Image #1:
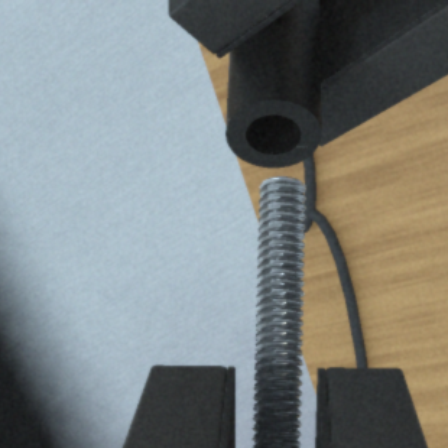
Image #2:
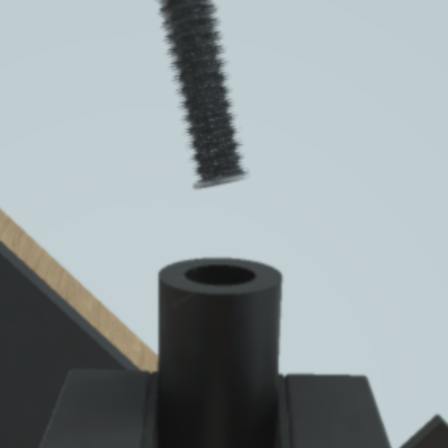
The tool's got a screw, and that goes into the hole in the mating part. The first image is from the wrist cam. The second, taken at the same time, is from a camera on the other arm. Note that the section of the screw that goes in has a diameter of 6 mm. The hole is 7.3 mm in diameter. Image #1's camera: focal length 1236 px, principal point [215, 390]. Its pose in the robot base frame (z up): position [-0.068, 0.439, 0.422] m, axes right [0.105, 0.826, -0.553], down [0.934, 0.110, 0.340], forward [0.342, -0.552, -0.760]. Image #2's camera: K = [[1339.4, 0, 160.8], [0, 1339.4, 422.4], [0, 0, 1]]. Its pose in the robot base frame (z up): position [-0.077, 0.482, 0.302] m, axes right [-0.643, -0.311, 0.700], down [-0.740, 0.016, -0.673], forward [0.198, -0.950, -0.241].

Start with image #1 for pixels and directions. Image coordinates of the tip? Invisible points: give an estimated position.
[282, 185]

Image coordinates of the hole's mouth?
[273, 135]

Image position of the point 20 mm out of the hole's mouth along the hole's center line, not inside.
[271, 255]

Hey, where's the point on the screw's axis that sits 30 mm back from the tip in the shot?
[277, 417]

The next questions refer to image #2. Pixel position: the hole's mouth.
[220, 275]

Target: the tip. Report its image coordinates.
[222, 183]

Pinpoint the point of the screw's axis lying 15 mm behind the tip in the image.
[191, 26]

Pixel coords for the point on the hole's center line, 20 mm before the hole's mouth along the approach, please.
[225, 72]

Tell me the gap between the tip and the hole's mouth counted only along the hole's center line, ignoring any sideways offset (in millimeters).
9.7 mm

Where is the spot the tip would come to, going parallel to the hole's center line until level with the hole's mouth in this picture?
[219, 279]

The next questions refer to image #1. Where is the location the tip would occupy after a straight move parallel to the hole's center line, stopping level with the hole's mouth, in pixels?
[283, 129]

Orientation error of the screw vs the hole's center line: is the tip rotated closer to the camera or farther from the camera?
Closer

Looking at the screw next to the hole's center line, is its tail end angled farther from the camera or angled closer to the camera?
Farther

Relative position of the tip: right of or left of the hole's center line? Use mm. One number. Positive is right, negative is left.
+1.3

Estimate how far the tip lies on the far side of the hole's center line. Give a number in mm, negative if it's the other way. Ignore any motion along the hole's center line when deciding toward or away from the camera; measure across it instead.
-1.1

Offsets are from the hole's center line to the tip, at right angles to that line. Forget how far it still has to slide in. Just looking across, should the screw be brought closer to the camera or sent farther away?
farther away
